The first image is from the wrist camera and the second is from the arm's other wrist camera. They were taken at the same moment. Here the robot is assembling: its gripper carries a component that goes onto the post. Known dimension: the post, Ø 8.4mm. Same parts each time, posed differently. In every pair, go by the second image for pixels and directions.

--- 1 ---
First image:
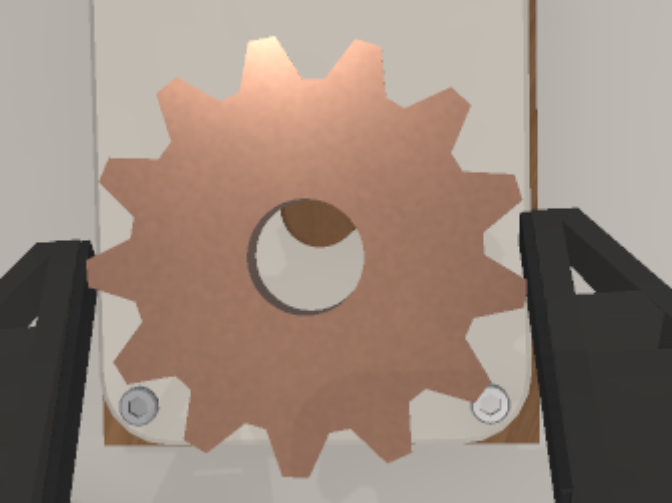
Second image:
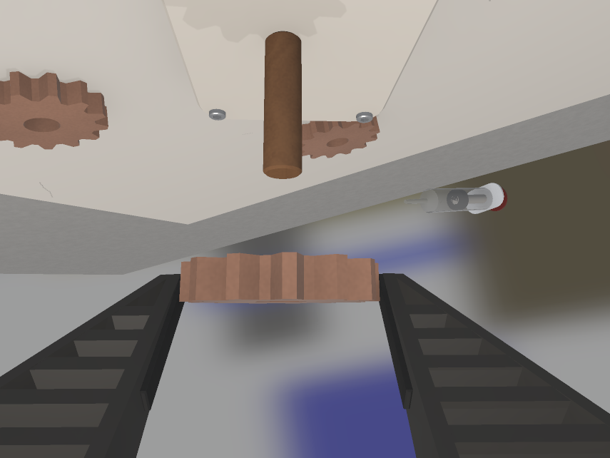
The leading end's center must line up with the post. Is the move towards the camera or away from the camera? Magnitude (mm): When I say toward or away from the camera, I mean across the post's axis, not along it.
away, 4 mm
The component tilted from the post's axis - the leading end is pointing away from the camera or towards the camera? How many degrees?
towards, 1°
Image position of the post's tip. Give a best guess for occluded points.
(282, 173)
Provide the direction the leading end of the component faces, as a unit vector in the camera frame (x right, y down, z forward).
[0.00, -0.97, 0.23]

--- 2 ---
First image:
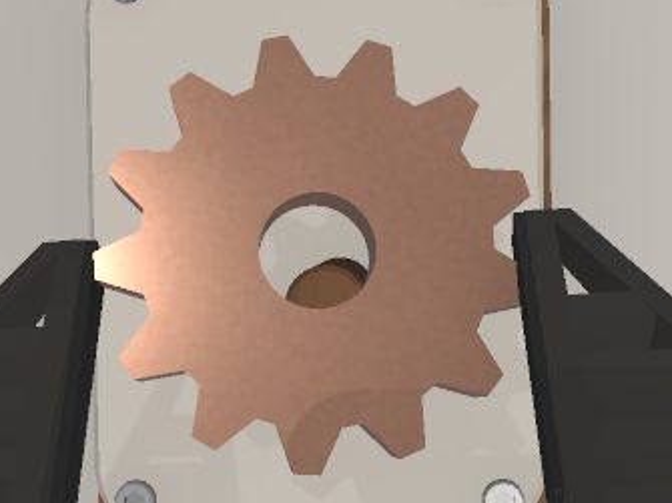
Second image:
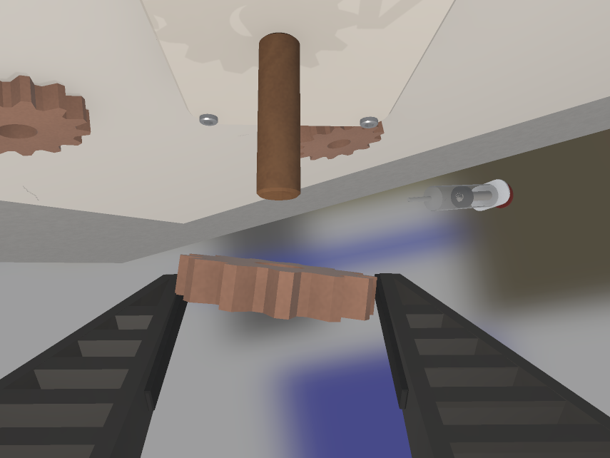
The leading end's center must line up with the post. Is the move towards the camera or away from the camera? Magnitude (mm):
towards, 5 mm
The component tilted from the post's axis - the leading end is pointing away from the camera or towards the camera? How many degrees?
towards, 8°
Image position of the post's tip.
(278, 195)
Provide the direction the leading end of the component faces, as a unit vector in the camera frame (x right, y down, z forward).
[0.12, -0.99, 0.09]

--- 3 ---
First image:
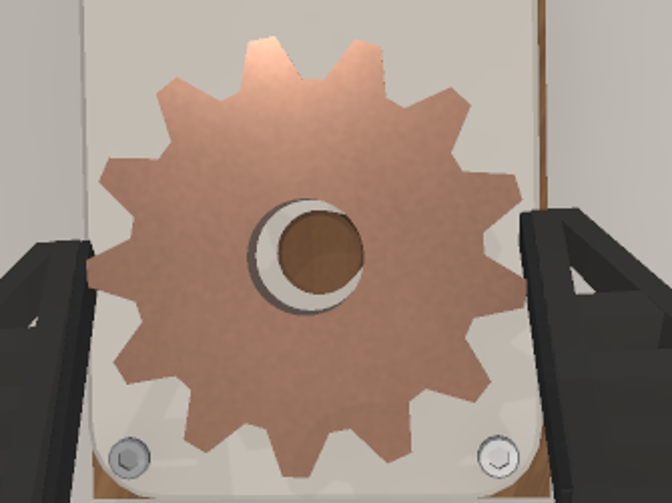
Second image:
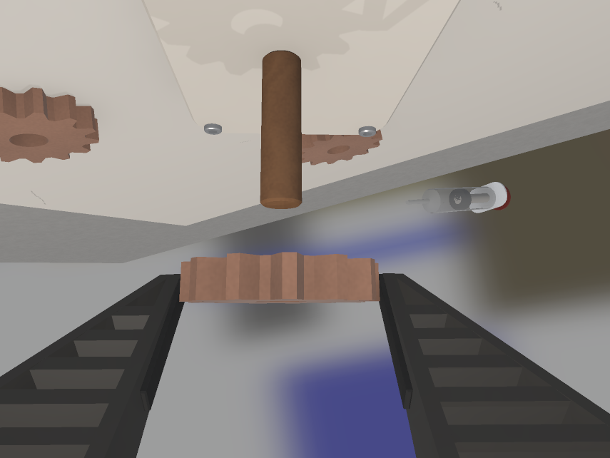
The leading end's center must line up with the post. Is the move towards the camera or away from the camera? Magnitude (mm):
0 mm
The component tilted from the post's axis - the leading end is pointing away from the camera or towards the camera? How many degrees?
0°
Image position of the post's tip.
(281, 205)
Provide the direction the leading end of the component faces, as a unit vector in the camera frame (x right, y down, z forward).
[0.00, -0.97, 0.23]

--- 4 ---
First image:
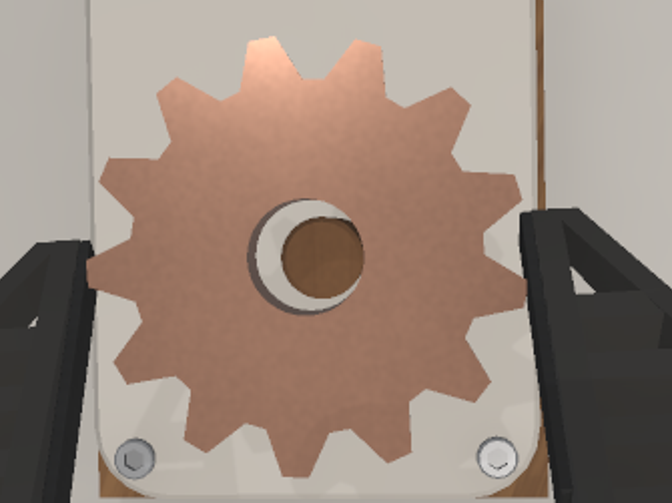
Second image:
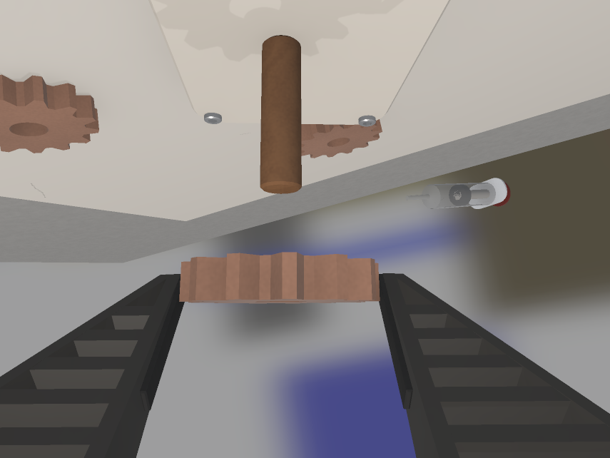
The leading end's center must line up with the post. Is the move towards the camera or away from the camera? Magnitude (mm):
towards, 1 mm
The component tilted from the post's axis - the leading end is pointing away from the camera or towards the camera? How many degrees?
0°
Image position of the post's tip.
(280, 189)
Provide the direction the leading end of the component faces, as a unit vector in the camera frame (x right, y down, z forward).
[0.00, -0.97, 0.23]

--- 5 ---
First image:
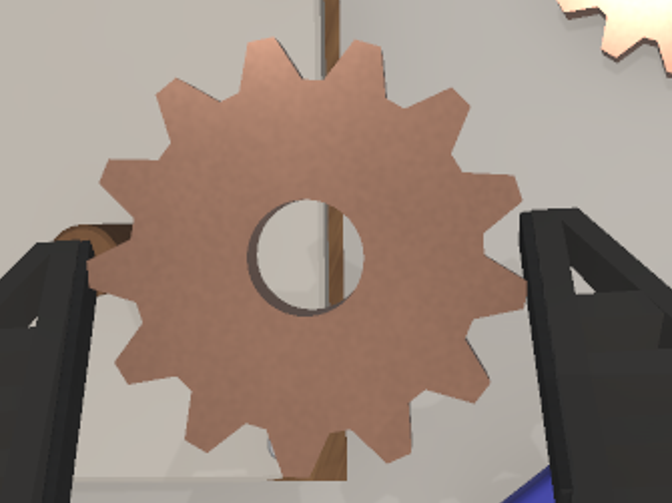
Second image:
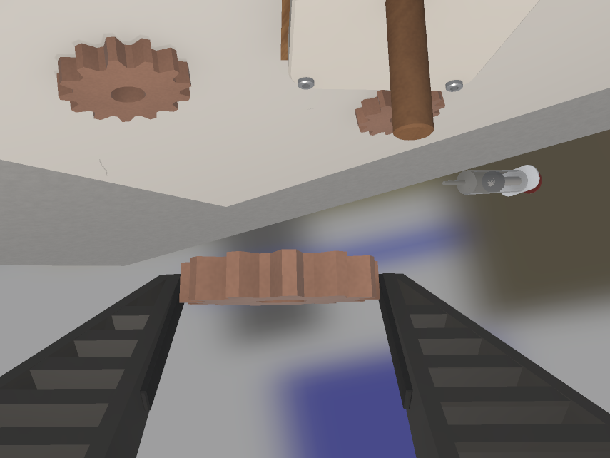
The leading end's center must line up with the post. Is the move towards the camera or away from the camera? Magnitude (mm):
away, 3 mm
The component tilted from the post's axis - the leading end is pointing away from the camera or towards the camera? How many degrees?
away, 1°
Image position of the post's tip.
(413, 133)
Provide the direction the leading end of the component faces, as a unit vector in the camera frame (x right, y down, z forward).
[-0.02, -0.97, 0.25]

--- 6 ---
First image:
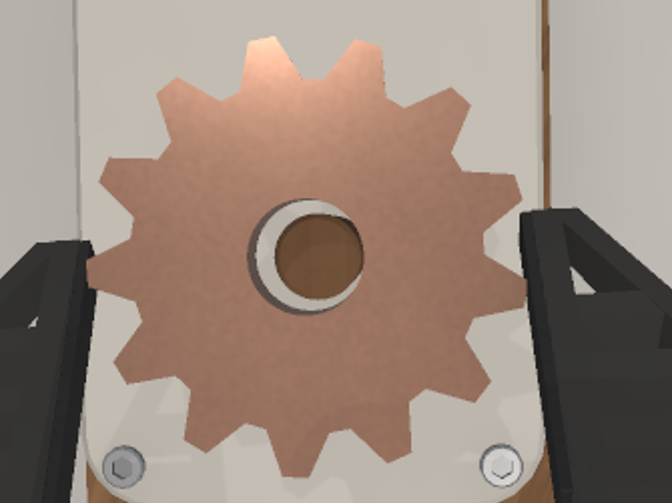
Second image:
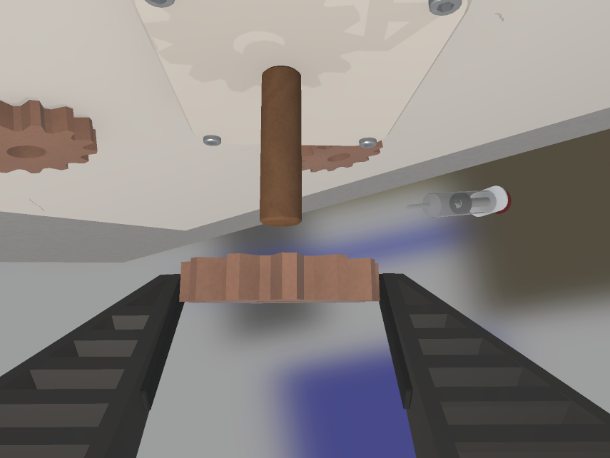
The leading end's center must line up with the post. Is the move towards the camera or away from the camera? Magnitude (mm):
0 mm
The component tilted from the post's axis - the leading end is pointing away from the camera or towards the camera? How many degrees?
0°
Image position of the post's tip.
(280, 223)
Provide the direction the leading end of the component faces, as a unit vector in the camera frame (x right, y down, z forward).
[0.00, -0.97, 0.22]
